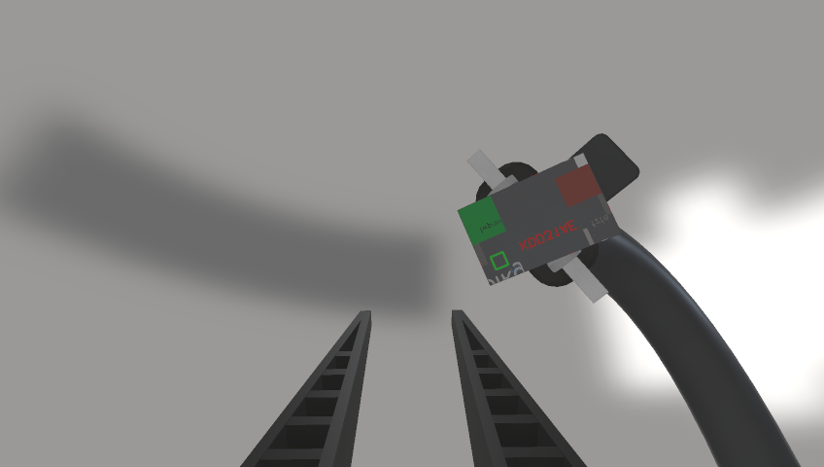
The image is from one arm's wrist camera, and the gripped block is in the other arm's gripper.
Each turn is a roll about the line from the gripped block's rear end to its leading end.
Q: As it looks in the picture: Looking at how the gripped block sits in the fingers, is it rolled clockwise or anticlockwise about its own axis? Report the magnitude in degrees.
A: 17° clockwise

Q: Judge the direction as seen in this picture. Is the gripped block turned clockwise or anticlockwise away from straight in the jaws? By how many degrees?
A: 17° clockwise

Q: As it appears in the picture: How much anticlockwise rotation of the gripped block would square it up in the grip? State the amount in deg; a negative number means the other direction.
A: +17

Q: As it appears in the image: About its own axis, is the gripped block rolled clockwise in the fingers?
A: Yes
